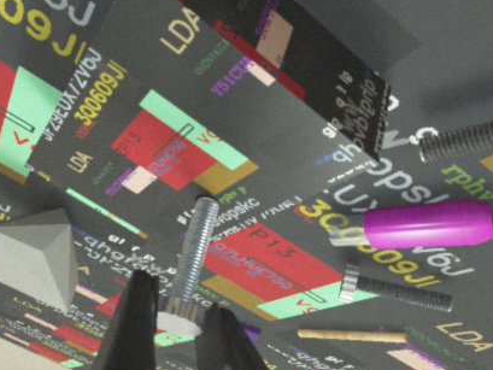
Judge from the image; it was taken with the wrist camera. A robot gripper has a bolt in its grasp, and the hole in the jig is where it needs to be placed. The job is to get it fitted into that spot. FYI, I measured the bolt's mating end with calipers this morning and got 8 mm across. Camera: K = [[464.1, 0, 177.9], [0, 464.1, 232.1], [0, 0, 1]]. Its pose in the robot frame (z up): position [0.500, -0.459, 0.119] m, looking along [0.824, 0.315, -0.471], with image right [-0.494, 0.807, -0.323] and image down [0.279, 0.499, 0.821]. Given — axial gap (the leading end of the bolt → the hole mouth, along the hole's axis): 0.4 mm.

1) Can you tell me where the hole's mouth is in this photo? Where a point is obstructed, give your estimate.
(207, 202)
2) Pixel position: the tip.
(208, 203)
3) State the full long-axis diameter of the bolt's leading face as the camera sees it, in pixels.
22 px
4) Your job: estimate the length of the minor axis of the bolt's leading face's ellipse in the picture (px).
12 px
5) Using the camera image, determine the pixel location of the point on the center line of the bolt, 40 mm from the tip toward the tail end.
(177, 307)
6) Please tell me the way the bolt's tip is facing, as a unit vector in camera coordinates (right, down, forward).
[0.27, -0.84, 0.46]
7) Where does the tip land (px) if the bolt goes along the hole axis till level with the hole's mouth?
(208, 202)
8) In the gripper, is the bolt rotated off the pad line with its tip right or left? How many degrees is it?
left, 3°
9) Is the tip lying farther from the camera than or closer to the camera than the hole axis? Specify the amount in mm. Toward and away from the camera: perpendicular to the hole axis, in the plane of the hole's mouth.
closer, 0.4 mm
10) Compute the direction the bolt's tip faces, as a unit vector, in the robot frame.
[0.01, -0.05, -1.00]
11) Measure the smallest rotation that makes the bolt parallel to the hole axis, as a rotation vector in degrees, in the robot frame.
[3, 1, 0]
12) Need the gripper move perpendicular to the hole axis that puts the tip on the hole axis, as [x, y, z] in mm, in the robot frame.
[0.5, -0.3, 0.0]
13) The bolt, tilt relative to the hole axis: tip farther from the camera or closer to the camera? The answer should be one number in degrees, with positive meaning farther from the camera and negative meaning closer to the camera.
-1
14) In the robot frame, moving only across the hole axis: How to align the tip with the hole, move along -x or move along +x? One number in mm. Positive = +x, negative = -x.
0.5
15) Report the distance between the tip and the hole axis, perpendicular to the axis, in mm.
0.6 mm
